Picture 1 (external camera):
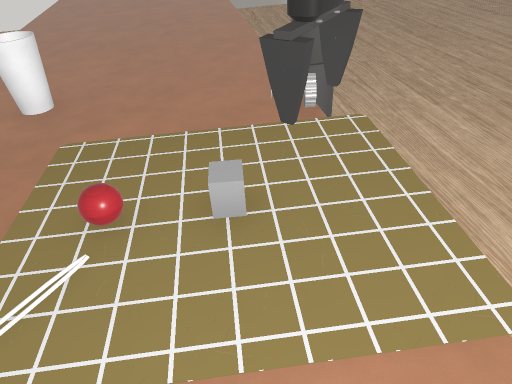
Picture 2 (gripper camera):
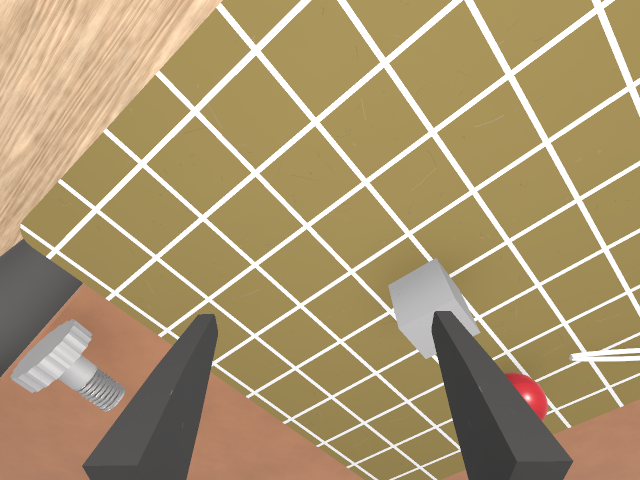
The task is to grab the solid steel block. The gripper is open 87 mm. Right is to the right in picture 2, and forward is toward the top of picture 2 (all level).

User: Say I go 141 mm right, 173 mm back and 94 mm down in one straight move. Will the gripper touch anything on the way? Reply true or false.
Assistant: true
